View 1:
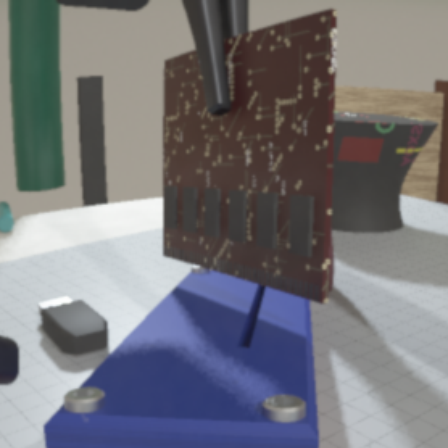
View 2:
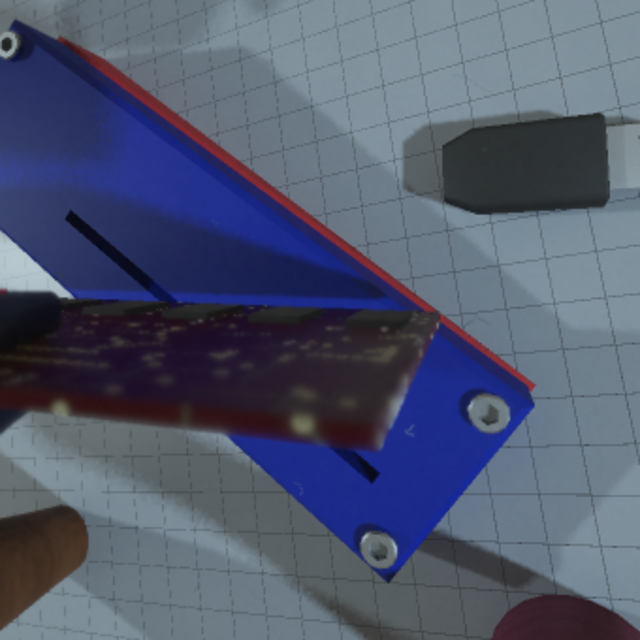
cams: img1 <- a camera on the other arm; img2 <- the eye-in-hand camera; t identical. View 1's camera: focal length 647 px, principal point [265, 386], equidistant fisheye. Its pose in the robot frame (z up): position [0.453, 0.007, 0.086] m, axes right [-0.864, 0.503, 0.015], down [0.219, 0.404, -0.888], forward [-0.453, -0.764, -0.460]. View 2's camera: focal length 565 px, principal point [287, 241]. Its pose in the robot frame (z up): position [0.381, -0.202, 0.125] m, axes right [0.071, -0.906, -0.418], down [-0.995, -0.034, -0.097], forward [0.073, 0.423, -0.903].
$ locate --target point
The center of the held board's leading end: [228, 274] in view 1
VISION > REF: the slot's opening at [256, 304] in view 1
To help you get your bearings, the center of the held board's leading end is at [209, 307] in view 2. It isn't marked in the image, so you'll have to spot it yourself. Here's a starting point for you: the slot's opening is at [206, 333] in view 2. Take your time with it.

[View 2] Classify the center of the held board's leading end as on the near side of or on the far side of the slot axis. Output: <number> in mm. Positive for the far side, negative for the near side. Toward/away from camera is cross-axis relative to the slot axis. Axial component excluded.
-6.0

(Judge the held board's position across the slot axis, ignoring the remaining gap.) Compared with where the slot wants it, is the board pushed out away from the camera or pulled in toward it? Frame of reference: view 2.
Pulled in
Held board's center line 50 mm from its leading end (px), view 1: [231, 91]
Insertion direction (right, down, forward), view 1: [-0.02, 0.94, 0.34]
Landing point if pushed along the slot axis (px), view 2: [226, 303]
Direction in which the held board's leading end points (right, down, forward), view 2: [0.31, 0.02, 0.95]

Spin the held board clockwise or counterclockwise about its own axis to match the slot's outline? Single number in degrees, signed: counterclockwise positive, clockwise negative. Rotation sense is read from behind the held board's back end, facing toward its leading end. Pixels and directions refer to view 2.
-36
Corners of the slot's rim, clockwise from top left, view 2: [73, 212], [376, 469], [367, 480], [67, 221]
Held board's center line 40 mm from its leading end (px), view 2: [64, 337]

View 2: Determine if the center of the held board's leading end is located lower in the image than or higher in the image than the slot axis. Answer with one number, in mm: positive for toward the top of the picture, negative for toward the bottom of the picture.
4.9
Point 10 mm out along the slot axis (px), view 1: [257, 268]
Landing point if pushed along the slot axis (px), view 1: [228, 303]
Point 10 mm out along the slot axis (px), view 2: [182, 340]
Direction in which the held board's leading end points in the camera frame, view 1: [-0.02, 0.94, 0.33]
